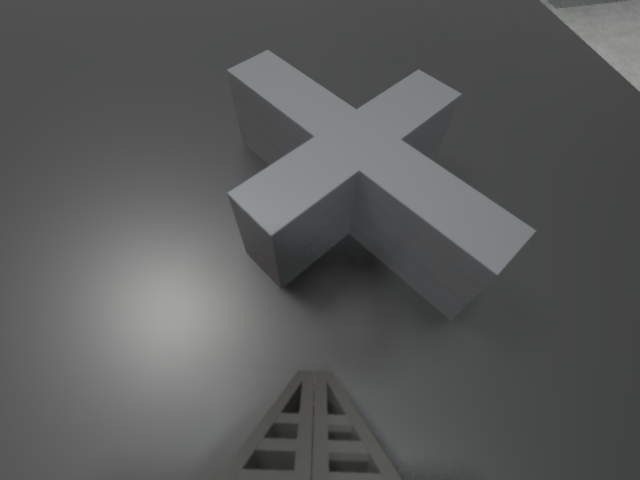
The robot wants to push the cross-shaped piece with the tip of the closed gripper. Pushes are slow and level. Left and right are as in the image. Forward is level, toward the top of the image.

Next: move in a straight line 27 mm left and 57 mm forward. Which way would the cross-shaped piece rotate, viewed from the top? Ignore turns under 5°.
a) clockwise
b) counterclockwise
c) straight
a

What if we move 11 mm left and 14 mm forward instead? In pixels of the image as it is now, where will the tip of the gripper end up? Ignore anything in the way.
(276, 331)
